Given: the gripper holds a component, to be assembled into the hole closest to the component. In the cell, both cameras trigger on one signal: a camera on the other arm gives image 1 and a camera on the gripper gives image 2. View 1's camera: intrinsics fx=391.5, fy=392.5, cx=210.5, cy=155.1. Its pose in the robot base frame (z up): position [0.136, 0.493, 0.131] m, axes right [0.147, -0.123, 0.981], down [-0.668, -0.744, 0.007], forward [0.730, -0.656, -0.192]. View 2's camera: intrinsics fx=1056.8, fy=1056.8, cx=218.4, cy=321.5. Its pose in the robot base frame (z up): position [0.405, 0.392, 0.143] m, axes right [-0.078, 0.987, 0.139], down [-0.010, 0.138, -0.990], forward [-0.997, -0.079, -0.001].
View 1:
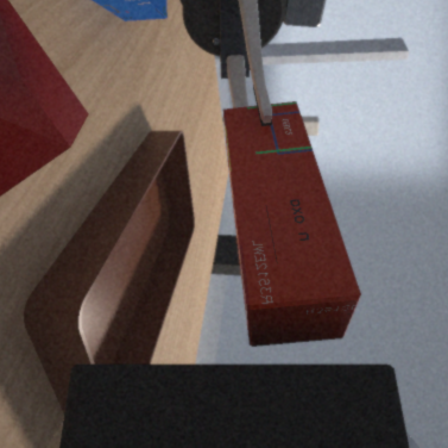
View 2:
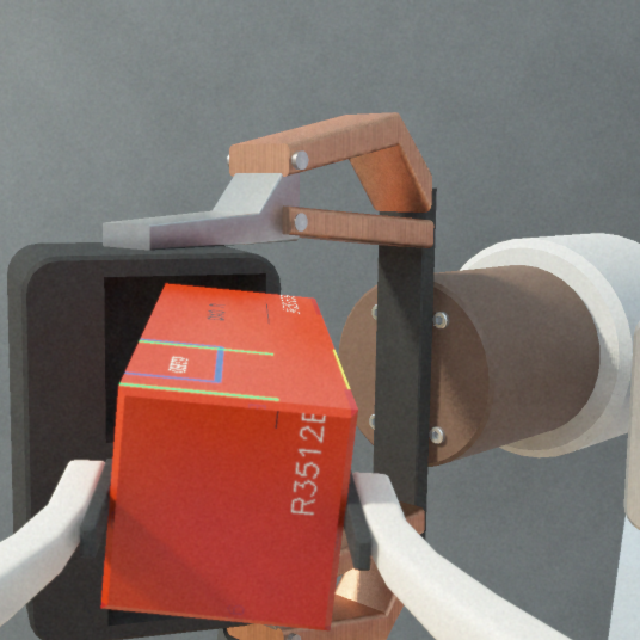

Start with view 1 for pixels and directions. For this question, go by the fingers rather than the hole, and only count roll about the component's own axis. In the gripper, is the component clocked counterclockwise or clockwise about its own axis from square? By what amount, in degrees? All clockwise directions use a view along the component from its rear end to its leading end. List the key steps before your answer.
Across its leading end, its midline runs from (251, 330) to (349, 320)
Square in the fingers, that would run from (251, 328) to (349, 322)
So it's rolled about 3° clockwise
So: 3 deg clockwise
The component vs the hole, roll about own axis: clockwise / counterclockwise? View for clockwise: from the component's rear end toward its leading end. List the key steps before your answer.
Across its leading end, its midline runs from (251, 330) to (349, 320)
Matched to the hole, that would run from (251, 328) to (348, 322)
So it's rolled about 5° clockwise
So: Clockwise
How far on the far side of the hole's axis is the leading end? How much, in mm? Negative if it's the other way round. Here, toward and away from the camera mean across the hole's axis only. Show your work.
View 1: leading end at (300, 325), hole at (297, 364)
View 2: leading end at (233, 362), hole at (187, 357)
Let g be the gap along the axis, d the offset away from view 1's camera, and s the offset to the right in view 1
s ≈ 1.8 mm
In view 1 it looks 9.8 mm out along the axis: 1.0 g = 9.8
In view 2 it looks 8.2 mm out along the axis: 0.29 g - 0.87 d - 0.41 s = 8.2
Solving: g = 9.8 mm, d = -7.0 mm
So: -7.0
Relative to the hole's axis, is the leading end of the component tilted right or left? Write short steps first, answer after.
Leading end at (300, 325)
50 mm back along its center line: (272, 190)
If it were straight, that would be at (285, 169)
The difference has a component of 15.4 px left
At about 2.79 px/mm, that's 15.4 / 2.79 = 5.5 mm
Its rear end leans asin(5.5 / 50) = 6° that way, so its leading end points right
So: Right
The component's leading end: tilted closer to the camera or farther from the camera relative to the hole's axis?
Closer
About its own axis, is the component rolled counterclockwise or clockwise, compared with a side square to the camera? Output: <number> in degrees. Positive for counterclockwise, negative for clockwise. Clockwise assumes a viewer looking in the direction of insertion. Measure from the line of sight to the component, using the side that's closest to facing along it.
8
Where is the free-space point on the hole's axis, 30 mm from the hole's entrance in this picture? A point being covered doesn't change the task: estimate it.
(288, 260)
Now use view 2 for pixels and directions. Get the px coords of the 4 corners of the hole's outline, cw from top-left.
(104, 277), (266, 273), (265, 433), (106, 443)
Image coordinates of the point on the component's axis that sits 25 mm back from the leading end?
(231, 394)
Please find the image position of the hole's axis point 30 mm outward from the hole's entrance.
(224, 384)
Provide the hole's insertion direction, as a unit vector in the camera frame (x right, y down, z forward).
[-0.26, -0.13, 0.96]
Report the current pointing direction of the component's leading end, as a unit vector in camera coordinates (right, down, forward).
[0.02, -0.19, 0.98]
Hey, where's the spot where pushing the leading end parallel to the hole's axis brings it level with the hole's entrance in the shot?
(220, 354)
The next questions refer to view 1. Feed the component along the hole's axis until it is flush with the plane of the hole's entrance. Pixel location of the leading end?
(304, 364)
